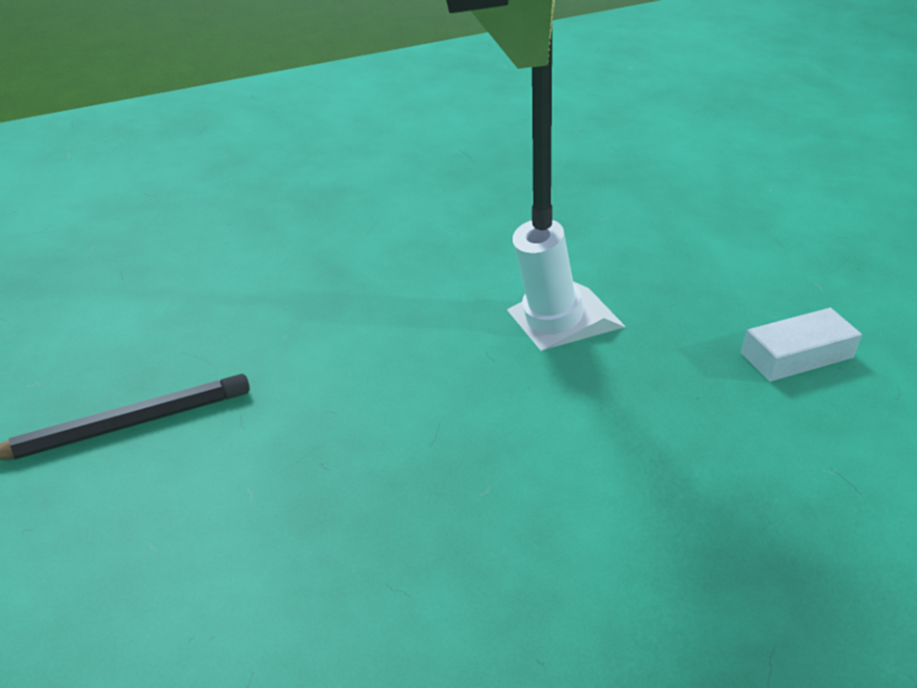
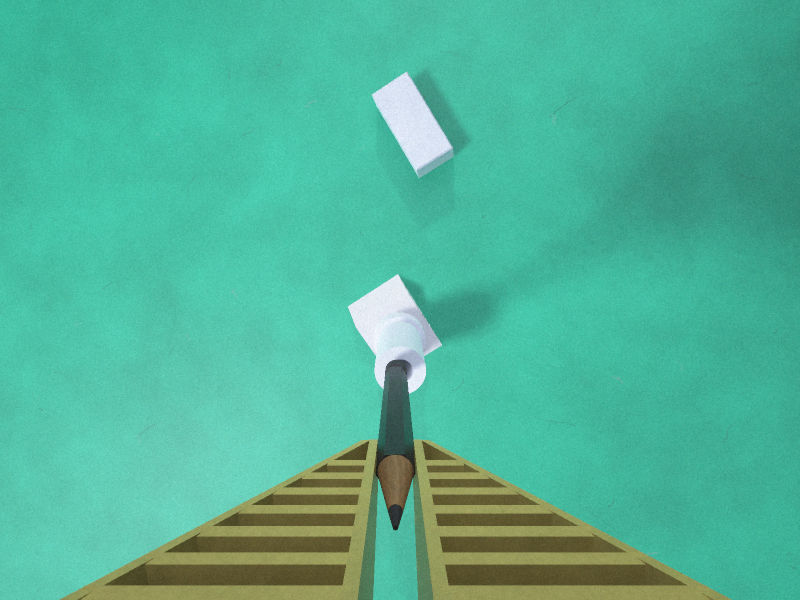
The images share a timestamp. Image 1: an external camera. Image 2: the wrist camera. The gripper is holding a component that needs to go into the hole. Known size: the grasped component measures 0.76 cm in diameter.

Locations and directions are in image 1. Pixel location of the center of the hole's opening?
(538, 235)
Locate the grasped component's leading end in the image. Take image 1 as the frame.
(542, 225)
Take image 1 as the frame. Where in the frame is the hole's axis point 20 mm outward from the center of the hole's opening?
(529, 192)
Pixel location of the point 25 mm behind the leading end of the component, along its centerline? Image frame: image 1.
(542, 170)
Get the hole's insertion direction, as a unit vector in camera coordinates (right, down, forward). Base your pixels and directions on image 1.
[0.22, 0.69, 0.69]
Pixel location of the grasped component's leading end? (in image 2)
(395, 369)
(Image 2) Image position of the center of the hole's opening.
(400, 371)
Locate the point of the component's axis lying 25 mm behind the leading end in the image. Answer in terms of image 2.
(395, 388)
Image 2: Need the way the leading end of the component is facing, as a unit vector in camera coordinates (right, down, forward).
[0.00, -0.08, 1.00]
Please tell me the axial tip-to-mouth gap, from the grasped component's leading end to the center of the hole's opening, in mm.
3
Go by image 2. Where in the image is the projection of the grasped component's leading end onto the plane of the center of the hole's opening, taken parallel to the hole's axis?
(395, 366)
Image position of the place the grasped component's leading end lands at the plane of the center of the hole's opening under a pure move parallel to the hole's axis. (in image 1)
(543, 232)
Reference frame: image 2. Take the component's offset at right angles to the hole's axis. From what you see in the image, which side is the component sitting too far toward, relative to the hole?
The left
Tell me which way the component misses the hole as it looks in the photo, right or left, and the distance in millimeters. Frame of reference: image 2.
Left, 2 millimeters
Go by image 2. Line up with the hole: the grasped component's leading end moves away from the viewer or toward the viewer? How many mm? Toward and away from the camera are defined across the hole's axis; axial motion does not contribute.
2 mm away
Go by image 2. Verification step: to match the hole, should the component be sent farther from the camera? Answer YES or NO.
YES
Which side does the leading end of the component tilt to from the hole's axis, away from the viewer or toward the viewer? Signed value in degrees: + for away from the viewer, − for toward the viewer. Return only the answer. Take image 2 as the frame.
9
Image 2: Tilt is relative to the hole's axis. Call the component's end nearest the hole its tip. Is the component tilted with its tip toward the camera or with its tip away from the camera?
It's tilted 9° with its tip away from the camera.
